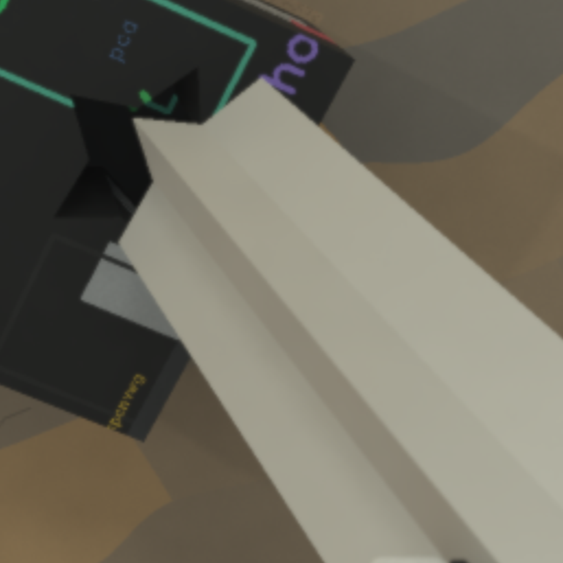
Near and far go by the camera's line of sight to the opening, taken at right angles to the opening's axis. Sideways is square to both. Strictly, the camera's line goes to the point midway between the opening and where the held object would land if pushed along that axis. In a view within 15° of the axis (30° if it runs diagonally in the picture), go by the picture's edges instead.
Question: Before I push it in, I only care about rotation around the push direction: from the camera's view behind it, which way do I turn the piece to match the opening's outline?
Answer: Clockwise

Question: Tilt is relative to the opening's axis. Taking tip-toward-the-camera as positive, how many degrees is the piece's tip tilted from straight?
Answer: 8 degrees

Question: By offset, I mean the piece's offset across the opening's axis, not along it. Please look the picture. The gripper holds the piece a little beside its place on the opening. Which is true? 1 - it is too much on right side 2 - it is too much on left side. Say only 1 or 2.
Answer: 1

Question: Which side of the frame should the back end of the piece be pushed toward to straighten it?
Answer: Left

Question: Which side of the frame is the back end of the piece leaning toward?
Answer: Right
